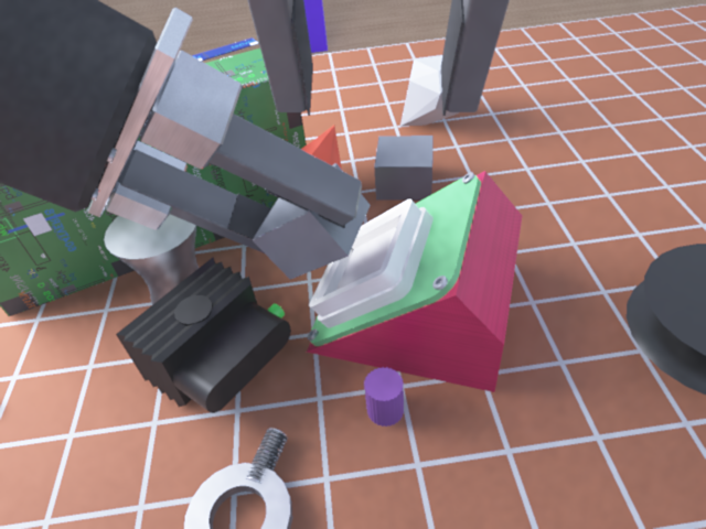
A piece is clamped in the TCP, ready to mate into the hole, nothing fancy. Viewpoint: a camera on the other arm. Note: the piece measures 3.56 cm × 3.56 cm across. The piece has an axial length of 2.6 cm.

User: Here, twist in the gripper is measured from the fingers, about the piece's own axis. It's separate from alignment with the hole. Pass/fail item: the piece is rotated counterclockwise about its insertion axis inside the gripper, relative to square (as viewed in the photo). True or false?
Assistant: True
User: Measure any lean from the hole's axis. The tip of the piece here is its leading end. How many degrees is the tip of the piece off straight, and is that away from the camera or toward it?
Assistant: 4°, away from the camera
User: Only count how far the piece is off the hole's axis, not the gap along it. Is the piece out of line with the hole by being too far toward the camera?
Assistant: Yes
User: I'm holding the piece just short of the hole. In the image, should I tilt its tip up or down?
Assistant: Up
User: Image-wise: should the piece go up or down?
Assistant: Up
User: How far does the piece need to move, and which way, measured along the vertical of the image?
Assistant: 6.0 mm toward the top
